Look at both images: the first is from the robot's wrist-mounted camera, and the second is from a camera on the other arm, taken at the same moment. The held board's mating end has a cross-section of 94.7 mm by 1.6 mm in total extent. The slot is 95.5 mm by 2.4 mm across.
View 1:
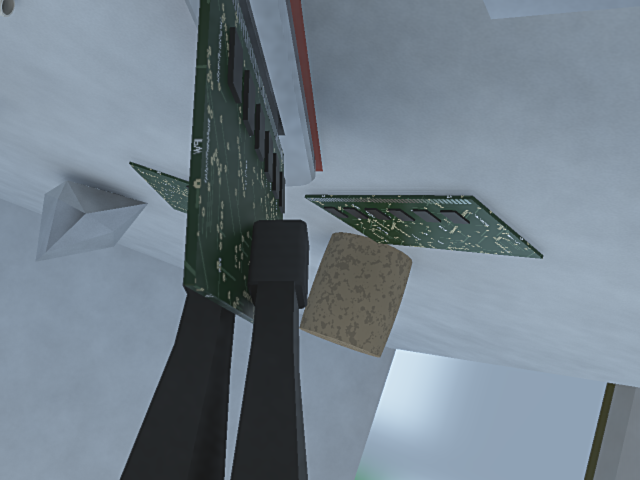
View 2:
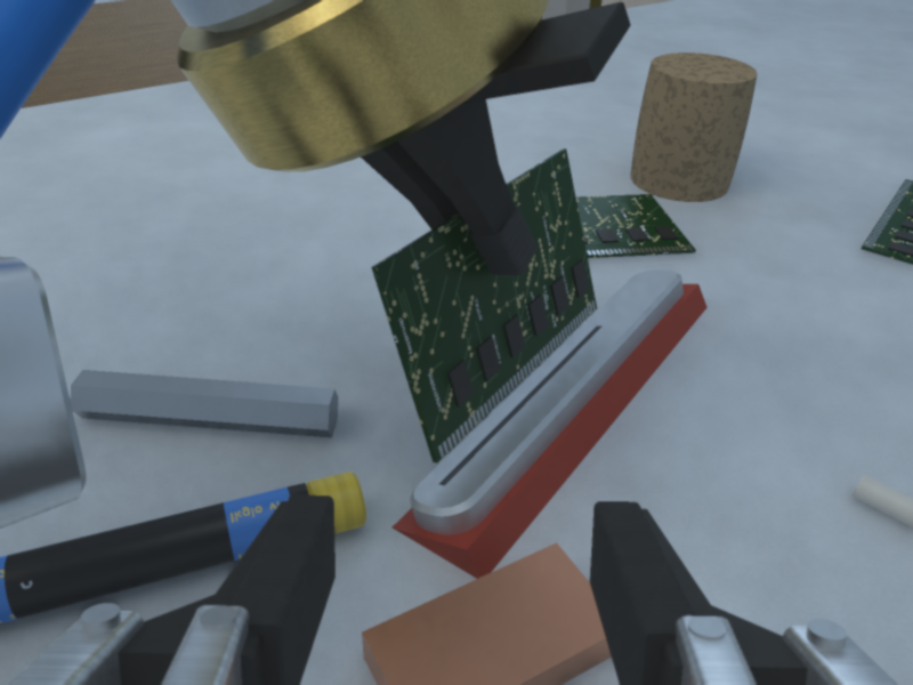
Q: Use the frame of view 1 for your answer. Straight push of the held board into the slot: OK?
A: Yes. It's lined up and straight, so slide it straight in.
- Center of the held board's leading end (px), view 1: (258, 77)
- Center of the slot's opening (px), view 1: (258, 51)
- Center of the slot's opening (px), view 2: (531, 394)
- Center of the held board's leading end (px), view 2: (526, 375)
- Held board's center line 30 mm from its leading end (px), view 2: (504, 287)
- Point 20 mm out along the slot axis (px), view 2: (517, 338)
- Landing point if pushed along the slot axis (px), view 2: (530, 394)
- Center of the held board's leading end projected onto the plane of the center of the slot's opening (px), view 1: (258, 51)

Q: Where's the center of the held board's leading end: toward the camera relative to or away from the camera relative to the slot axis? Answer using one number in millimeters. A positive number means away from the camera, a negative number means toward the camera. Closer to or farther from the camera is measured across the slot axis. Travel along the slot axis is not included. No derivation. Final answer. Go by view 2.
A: 0.1
